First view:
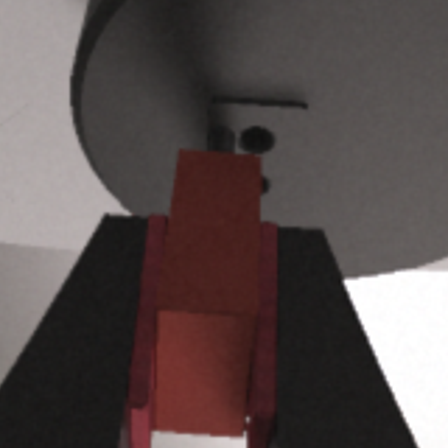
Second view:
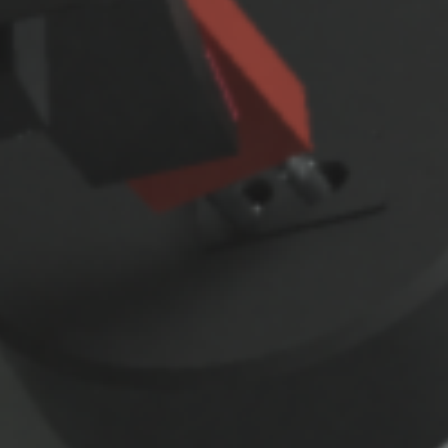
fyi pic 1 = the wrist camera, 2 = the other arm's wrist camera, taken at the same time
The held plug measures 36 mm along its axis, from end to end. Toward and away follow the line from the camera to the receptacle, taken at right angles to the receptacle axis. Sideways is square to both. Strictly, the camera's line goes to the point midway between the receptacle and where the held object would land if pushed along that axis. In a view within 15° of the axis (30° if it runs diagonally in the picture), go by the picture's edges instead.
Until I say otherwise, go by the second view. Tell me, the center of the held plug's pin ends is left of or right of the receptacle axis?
left

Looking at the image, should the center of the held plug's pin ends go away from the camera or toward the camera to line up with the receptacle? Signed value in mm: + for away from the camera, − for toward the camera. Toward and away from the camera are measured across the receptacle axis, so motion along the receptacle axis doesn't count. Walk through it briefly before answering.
The second view: tip at (281,207), receptacle at (288,186)
The first view: tip at (220,165), receptacle at (253,162)
Let g be the gap along the axis, d the offset away from the second view's camera, and s the offset to the right in the second view
s ≈ -1.6 mm
In the second view it looks -1.7 mm out along the axis: 0.7 g + 0.71 d = -1.7
In the first view it looks -4.0 mm across the axis (right is positive): 0.99 d + 0.17 s = -4.0
Solving: g = 1.4 mm, d = -3.8 mm
So: +3.8

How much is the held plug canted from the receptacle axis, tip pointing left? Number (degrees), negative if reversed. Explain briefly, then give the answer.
Tip at (281,207)
10 mm back along its center line: (230,150)
If it were straight, that would be at (252,143)
The difference has a component of 22.5 px left
At about 10.25 px/mm, that's 22.5 / 10.25 = 2.2 mm
Its tail end leans asin(2.2 / 10) = 13° that way, so its tip points right
So: -13

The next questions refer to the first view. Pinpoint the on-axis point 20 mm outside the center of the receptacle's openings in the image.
(249,294)

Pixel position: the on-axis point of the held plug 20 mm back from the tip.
(211,269)

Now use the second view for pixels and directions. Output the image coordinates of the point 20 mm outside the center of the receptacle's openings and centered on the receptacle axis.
(229,53)

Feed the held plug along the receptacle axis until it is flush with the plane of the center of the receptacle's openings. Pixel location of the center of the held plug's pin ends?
(285,215)

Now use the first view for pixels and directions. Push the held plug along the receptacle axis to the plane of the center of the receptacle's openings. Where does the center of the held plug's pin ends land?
(220,156)
